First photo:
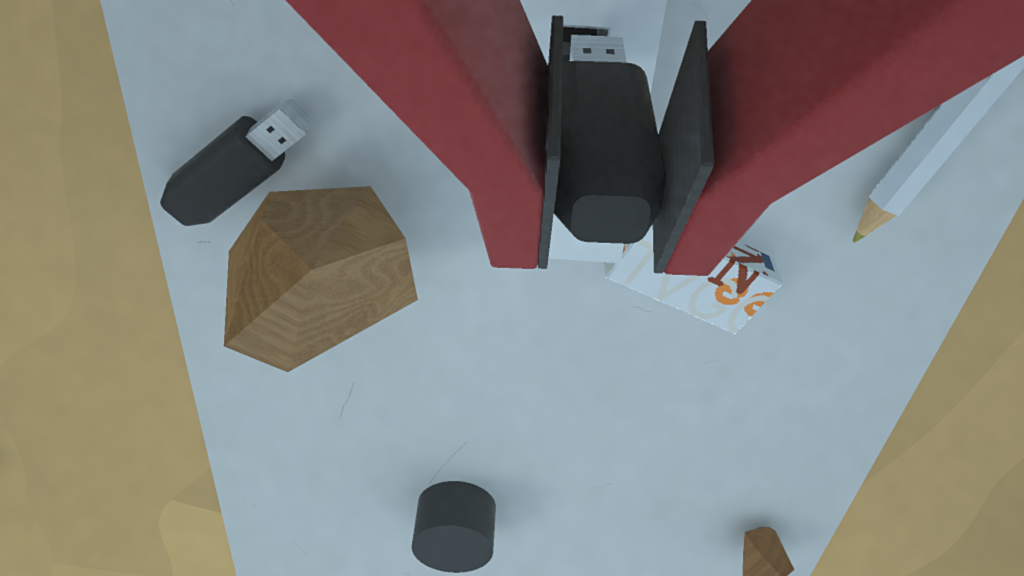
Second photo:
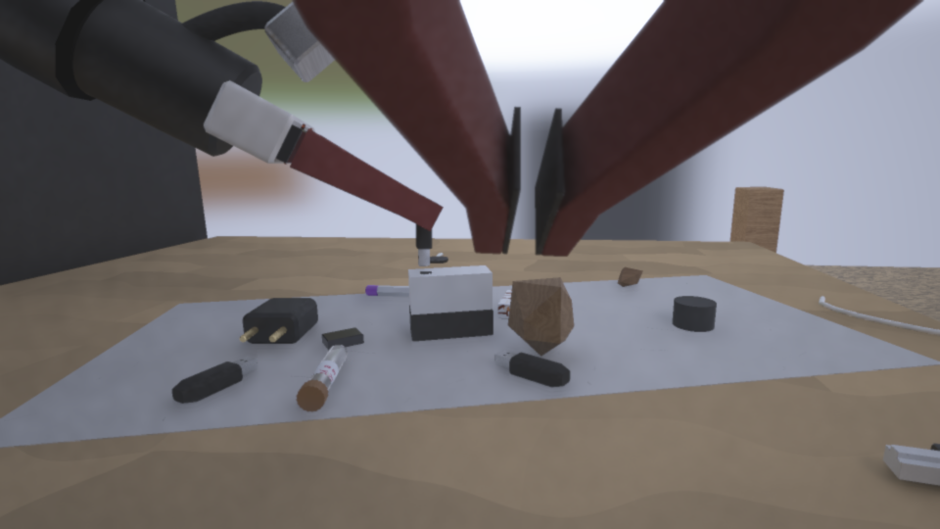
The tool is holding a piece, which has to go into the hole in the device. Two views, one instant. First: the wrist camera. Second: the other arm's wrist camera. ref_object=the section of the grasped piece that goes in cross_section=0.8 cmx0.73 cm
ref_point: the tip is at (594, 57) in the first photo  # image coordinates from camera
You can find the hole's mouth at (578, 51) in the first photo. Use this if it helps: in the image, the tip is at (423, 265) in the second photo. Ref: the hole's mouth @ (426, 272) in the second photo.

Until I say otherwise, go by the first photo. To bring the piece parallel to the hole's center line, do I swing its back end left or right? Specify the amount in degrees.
0°
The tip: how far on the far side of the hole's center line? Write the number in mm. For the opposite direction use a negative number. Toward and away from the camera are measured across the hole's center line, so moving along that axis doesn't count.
-1
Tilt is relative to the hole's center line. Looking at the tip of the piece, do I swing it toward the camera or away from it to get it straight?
Away
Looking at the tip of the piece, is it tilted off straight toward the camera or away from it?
Toward
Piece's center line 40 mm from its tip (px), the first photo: (608, 201)
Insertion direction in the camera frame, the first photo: [0.03, -0.63, 0.78]
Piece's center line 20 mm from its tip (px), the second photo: (423, 235)
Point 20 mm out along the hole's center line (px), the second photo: (425, 243)
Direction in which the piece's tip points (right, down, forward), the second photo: [-0.02, 0.98, 0.21]
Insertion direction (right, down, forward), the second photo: [0.02, 0.98, 0.21]
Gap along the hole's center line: 5 mm
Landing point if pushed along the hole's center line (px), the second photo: (424, 272)
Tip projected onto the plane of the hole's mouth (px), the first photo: (593, 44)
